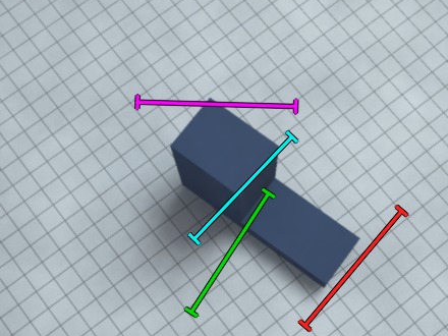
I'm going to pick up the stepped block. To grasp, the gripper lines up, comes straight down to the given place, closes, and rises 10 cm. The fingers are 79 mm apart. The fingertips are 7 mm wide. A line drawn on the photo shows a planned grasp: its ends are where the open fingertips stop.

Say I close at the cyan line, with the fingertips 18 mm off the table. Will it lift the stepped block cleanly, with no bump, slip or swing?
Yes.
